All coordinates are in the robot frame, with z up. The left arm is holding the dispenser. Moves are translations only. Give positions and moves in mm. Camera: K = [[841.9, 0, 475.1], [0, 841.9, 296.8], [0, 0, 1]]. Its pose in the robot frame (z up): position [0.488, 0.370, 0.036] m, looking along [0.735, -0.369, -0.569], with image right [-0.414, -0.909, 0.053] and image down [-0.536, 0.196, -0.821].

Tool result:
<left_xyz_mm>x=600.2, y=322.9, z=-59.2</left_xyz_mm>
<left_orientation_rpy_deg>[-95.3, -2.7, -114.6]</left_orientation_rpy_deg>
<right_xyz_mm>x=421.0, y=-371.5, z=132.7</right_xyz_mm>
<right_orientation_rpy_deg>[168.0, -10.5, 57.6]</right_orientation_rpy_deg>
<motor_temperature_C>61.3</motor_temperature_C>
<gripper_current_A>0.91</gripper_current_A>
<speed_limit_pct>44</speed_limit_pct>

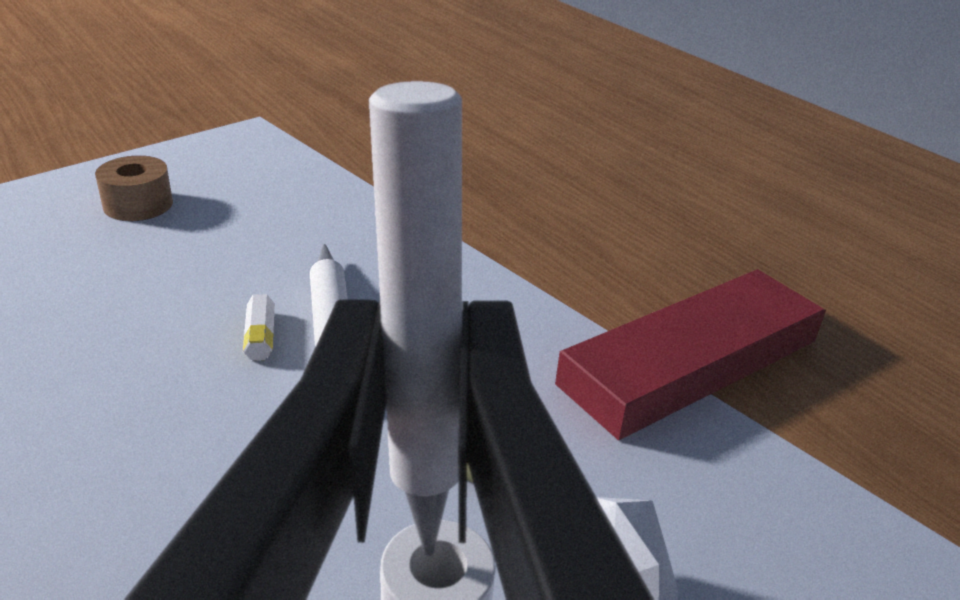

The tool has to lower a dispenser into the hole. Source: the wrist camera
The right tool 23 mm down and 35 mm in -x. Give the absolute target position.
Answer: x=386.0, y=-371.5, z=109.7
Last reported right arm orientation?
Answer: [168.0, -10.5, 57.6]
